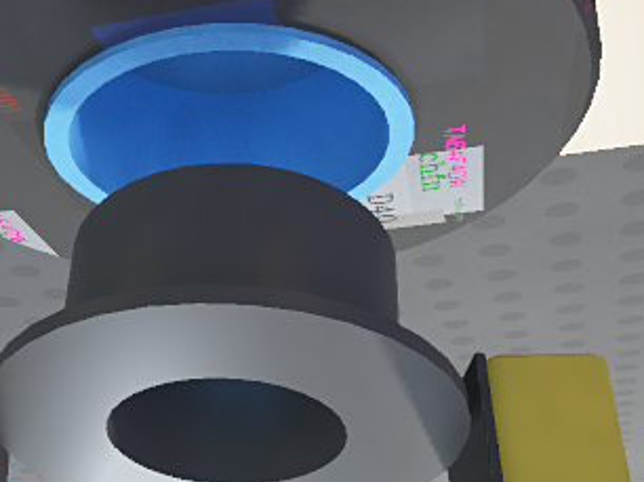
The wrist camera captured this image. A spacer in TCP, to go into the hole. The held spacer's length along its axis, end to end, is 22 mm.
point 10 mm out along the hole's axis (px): [229, 223]
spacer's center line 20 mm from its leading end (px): [226, 422]
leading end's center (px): [233, 273]
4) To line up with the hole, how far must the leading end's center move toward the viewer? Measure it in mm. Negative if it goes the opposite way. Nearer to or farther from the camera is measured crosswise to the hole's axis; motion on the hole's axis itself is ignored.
1.4
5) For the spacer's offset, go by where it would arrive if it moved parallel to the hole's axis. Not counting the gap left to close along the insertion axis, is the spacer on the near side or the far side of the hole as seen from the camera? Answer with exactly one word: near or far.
far
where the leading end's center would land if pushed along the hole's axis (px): [232, 155]
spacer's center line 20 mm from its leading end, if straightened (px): [236, 435]
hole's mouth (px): [228, 149]
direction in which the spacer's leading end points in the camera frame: [0.05, -0.88, 0.48]
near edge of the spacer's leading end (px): [234, 163]
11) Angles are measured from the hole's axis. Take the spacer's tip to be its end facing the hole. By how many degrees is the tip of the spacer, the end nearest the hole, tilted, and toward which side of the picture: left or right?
3° to the right
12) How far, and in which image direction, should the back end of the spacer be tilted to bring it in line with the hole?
3° to the right
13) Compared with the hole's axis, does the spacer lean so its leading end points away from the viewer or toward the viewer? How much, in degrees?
away, 12 degrees
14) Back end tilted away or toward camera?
toward
